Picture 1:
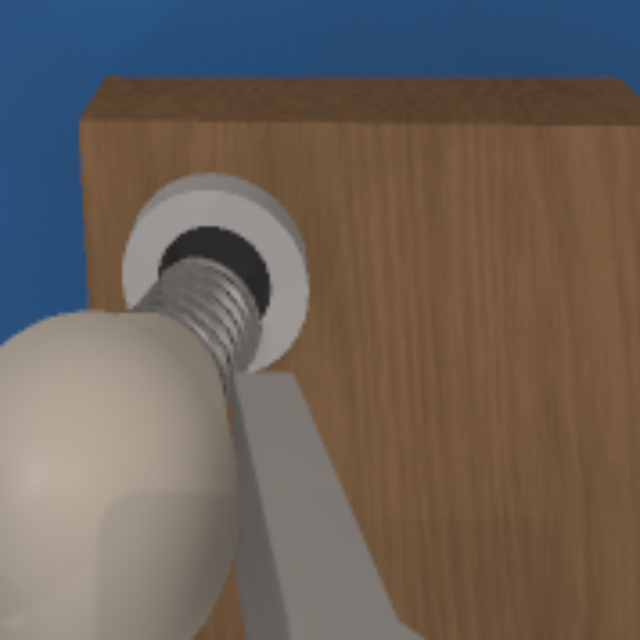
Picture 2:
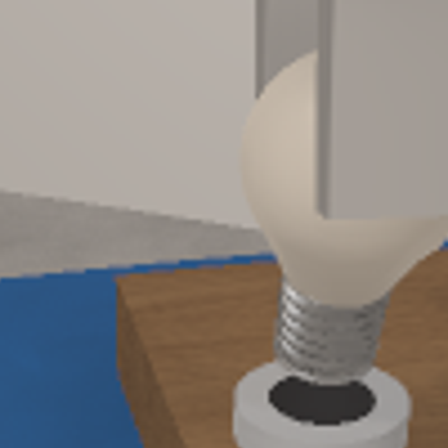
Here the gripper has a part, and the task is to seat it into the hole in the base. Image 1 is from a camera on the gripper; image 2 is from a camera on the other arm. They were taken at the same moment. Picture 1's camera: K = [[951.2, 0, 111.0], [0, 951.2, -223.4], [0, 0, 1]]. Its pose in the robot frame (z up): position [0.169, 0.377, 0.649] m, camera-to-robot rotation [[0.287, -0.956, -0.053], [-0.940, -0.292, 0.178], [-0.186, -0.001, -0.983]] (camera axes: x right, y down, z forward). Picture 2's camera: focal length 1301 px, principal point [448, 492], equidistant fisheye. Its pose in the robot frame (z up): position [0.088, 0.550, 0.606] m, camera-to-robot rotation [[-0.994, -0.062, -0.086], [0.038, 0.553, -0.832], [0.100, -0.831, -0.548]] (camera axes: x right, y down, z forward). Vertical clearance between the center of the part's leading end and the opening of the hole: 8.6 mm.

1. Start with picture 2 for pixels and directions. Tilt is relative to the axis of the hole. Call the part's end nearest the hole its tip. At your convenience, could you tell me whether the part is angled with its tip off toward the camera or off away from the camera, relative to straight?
Away

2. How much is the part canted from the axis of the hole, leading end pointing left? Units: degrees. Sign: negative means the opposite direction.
5

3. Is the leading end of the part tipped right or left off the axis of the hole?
left
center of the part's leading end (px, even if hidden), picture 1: [208, 313]
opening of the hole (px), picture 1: [213, 283]
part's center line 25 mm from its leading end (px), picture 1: [134, 417]
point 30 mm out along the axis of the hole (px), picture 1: [194, 410]
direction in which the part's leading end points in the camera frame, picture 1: [0.45, -0.01, 0.89]
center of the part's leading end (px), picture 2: [324, 351]
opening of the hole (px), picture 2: [322, 397]
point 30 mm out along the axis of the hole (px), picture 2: [332, 226]
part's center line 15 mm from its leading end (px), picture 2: [336, 279]
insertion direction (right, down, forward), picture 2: [-0.10, 0.83, 0.55]
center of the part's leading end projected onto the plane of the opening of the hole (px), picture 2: [321, 397]
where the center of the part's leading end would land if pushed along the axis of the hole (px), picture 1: [213, 282]
